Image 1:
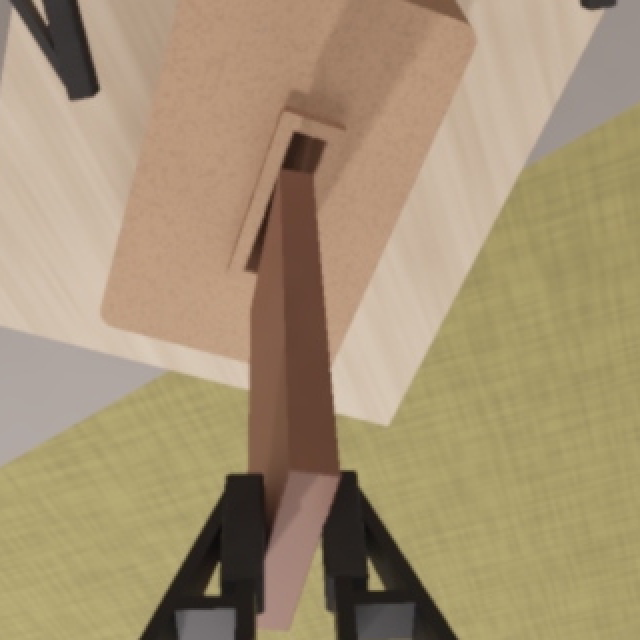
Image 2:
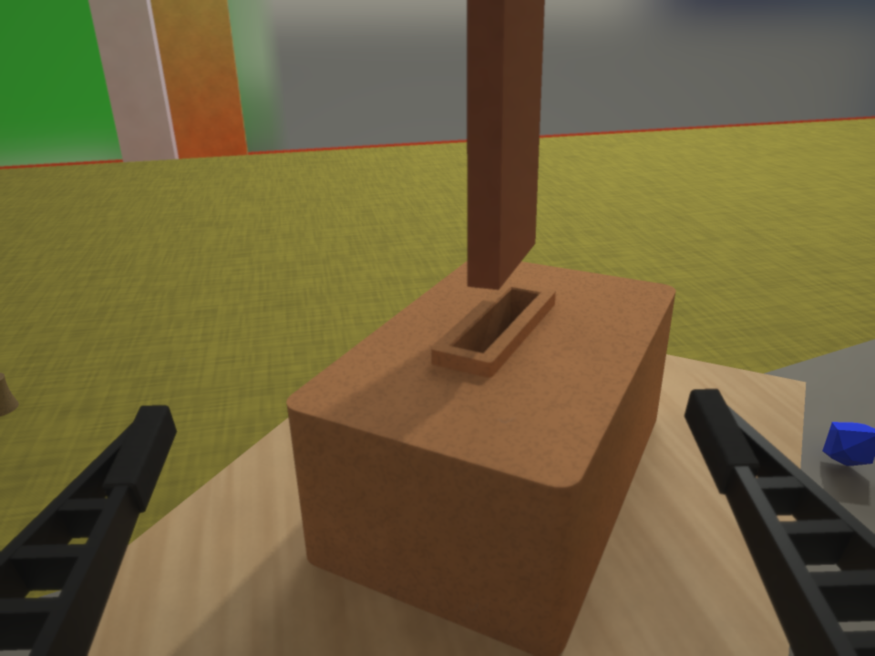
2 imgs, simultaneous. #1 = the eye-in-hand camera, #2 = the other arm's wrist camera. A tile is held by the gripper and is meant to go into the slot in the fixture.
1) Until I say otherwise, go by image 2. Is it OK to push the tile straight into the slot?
Not yet. Swing the tile's back end 3° toward the viewer, pivoting on its tip. Turn it 7° clockwise, as seen from its back end. Shift the tile 1 mm to the left and 2 mm toward the viewer. Then push it straight in.
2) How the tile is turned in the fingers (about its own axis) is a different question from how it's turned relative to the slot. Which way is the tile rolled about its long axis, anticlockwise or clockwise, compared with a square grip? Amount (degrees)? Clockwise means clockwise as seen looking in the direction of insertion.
13° clockwise
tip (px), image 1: x=280, y=244
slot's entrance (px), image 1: x=283, y=208
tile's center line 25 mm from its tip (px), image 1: x=282, y=315
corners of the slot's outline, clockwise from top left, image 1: x=293, y=131, x=326, y=141, x=274, y=278, x=244, y=269
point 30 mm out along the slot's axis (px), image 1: x=284, y=280
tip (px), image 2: x=504, y=264
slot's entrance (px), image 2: x=498, y=316
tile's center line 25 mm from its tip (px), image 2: x=506, y=147
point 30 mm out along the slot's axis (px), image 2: x=502, y=184
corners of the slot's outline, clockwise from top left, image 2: x=451, y=345, x=511, y=287, x=539, y=292, x=482, y=352
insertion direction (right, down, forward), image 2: [0.02, 0.90, 0.44]
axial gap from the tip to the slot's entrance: 12 mm
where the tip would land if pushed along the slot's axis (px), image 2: x=502, y=312
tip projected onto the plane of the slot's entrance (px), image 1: x=280, y=217
